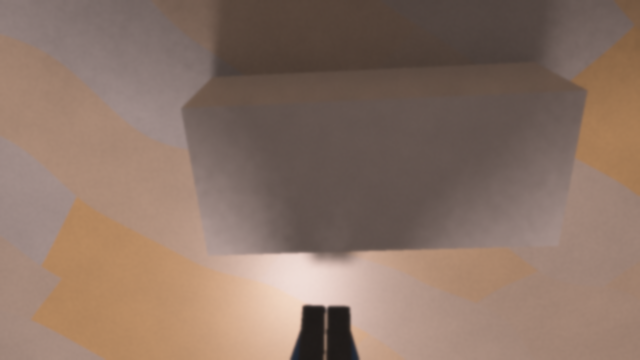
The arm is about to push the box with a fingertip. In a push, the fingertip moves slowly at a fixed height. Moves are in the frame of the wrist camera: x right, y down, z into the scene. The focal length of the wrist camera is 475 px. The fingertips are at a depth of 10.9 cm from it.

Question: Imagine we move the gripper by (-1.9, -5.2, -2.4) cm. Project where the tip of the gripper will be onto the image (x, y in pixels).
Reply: (223, 69)

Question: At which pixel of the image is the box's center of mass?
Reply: (375, 156)

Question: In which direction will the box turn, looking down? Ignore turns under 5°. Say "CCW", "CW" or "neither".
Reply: CW

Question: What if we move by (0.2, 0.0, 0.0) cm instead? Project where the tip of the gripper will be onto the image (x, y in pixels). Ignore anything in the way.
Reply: (336, 318)

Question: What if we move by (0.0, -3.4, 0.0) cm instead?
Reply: (326, 169)
